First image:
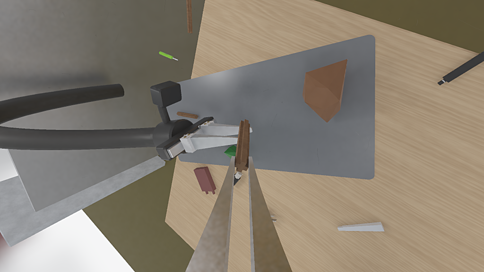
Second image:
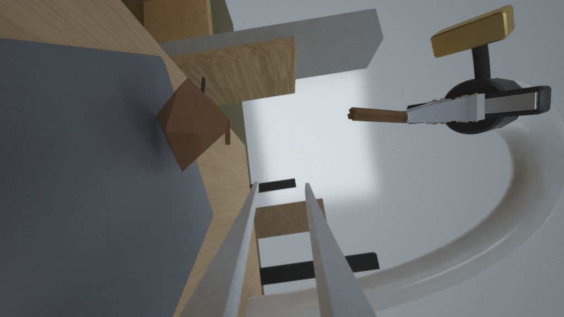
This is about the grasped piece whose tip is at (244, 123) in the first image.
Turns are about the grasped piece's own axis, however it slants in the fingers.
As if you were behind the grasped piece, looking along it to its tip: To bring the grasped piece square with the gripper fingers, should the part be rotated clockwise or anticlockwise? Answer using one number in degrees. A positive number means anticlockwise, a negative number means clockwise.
23
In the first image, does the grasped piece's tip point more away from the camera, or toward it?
away
